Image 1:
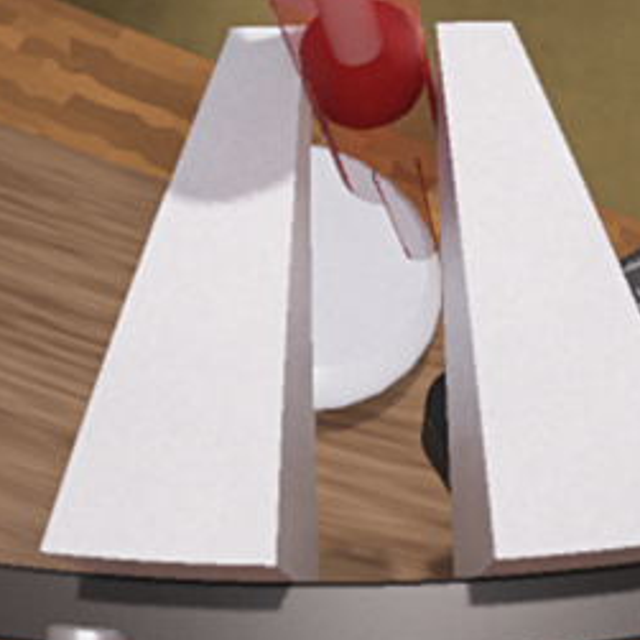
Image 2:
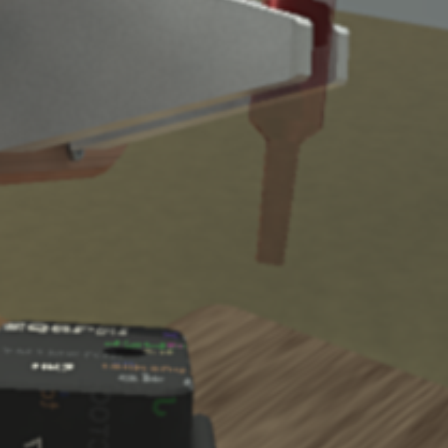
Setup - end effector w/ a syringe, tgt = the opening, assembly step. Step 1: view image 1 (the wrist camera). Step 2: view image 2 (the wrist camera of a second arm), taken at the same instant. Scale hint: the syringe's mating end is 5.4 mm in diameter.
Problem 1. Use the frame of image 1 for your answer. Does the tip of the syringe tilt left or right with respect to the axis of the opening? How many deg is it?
Right, 9 deg
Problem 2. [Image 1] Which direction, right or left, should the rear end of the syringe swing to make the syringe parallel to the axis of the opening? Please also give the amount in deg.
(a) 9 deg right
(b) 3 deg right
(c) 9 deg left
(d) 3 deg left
a
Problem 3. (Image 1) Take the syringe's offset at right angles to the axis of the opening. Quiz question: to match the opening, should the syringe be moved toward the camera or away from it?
Toward it
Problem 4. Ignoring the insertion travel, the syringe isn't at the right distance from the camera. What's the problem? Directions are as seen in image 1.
It's too far from the camera.
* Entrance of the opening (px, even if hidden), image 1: (577, 372)
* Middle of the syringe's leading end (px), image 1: (420, 246)
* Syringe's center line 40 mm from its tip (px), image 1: (361, 59)
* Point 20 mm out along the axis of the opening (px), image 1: (608, 319)
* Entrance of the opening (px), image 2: (124, 352)
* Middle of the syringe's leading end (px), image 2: (269, 264)
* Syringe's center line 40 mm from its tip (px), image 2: (296, 18)
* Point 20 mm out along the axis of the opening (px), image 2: (130, 216)
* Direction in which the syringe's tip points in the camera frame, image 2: [-0.13, 0.98, -0.16]
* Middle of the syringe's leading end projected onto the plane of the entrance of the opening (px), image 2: (266, 342)
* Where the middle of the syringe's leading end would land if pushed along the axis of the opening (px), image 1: (417, 283)
